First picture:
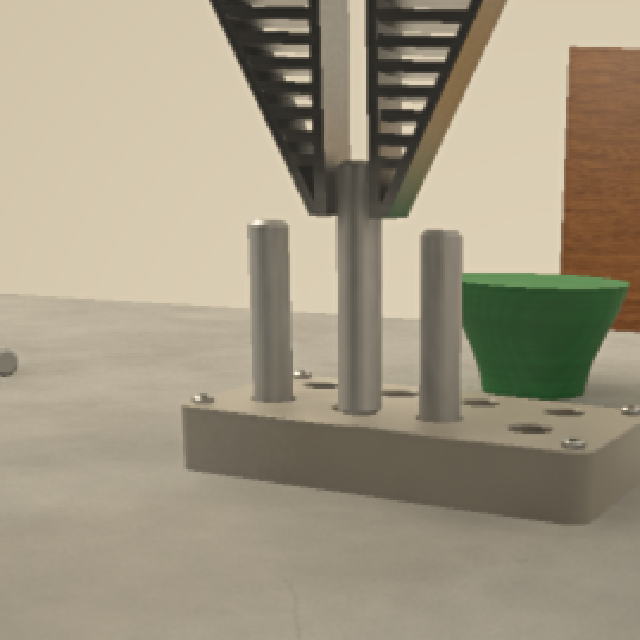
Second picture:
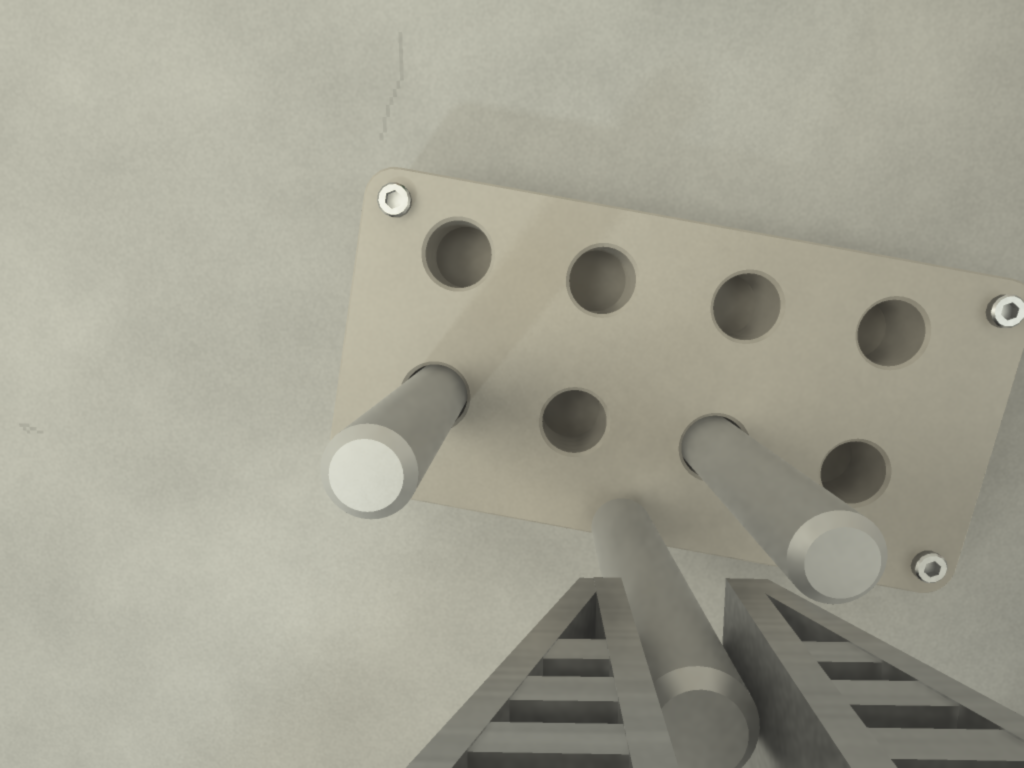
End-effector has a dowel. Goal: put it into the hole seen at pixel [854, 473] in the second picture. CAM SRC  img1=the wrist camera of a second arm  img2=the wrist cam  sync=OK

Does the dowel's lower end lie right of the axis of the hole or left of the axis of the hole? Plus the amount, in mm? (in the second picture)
41 mm left

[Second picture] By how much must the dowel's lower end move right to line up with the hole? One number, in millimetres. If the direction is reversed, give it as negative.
+41

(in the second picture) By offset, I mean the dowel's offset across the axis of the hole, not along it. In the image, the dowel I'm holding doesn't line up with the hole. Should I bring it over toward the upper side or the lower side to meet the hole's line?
upper

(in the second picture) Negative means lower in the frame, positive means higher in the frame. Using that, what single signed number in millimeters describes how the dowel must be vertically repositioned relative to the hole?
+9 mm

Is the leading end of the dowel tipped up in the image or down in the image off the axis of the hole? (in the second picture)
Down
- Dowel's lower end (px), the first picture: (359, 413)
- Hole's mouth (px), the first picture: (529, 428)
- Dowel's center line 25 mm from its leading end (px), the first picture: (359, 311)
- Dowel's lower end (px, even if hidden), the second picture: (620, 525)
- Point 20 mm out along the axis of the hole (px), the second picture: (923, 513)
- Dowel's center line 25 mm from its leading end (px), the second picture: (640, 578)
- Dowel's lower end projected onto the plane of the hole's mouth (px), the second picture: (618, 520)
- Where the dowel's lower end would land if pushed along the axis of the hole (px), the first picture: (359, 423)
